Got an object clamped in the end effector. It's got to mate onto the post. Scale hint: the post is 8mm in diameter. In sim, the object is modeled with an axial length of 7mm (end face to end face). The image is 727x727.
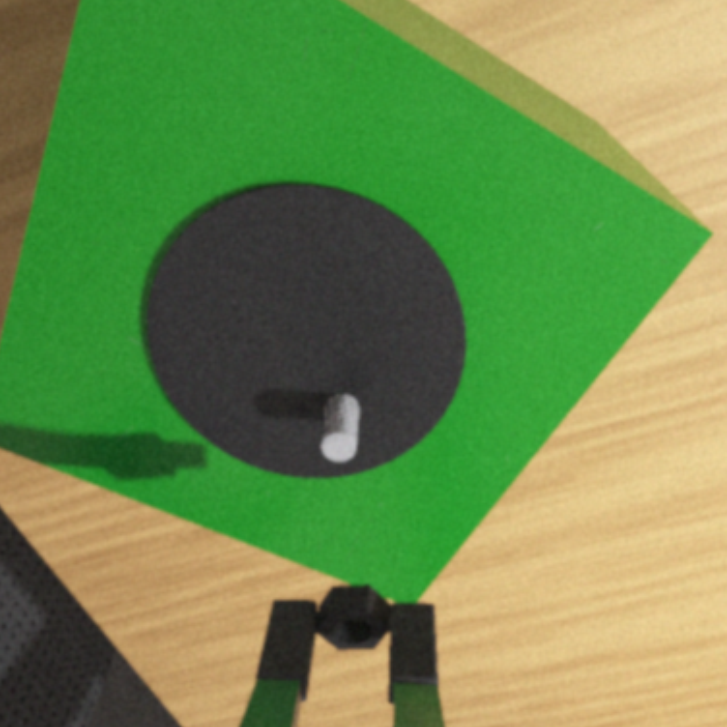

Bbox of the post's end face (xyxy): [321, 433, 355, 461]
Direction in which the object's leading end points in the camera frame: [0.02, -0.71, 0.71]
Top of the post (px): (338, 447)
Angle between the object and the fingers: 12 degrees
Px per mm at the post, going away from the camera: 3.7
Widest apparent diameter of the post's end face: 35 px
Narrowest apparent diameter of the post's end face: 28 px
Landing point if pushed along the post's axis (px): (359, 508)
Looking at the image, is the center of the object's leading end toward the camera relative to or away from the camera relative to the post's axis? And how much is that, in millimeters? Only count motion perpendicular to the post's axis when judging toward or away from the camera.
16.8 mm away
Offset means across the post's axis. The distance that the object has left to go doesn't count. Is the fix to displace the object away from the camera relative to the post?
No
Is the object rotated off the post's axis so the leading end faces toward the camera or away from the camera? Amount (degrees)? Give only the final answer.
7 degrees toward
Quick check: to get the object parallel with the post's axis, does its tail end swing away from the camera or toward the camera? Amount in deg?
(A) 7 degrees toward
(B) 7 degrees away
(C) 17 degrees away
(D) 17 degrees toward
A
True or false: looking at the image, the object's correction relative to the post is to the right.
False
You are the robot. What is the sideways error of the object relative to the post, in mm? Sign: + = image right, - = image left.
+5.9 mm
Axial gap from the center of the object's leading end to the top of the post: 30.7 mm
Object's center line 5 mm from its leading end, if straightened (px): (353, 621)
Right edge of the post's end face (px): (355, 449)
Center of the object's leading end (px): (354, 603)
